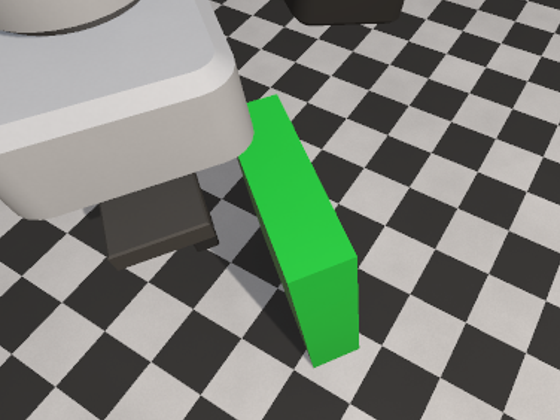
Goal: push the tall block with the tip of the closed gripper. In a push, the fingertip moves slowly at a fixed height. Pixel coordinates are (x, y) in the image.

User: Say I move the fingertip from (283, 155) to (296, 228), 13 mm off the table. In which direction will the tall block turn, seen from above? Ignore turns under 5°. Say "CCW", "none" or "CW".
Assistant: none
